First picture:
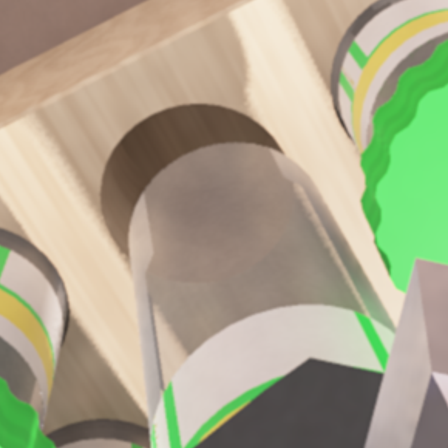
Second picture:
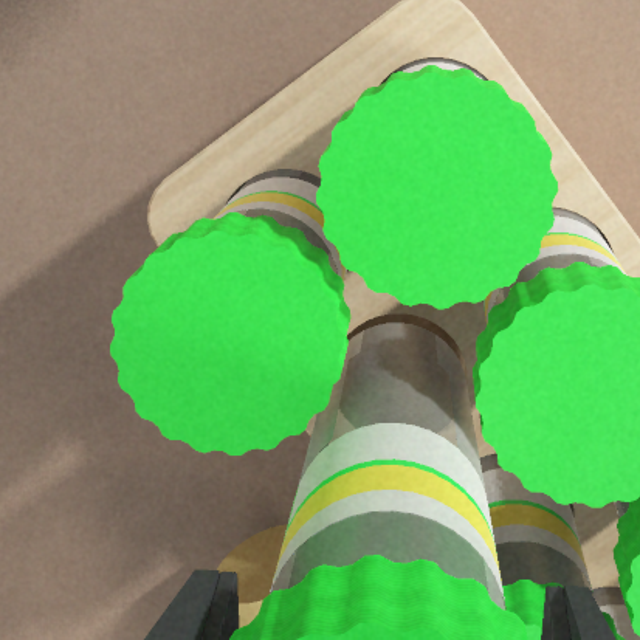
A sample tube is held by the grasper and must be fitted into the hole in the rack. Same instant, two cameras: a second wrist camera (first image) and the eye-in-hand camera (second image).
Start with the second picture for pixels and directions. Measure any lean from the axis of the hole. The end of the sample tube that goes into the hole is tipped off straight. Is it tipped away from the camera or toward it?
away
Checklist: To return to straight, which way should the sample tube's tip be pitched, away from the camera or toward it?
The tip should be pitched 5.5° toward the camera.
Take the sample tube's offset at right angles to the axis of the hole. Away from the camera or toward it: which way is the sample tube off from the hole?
toward
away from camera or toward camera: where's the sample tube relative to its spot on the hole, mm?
toward camera, 3.9 mm
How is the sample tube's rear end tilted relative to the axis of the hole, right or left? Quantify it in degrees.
right, 1.1°
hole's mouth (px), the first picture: (198,195)
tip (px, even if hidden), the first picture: (229,232)
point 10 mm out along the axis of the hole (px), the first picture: (200,221)
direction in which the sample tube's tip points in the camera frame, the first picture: [-0.25, -0.33, 0.91]
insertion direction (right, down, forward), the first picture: [-0.17, -0.29, 0.94]
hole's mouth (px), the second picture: (398,379)
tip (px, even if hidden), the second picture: (396,391)
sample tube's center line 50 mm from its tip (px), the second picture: (389,541)
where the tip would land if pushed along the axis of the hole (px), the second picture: (399,360)
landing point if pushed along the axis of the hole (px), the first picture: (225,199)
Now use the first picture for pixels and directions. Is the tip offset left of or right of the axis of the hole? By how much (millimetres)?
right, 3.8 mm
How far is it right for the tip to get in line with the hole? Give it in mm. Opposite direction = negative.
-3.8
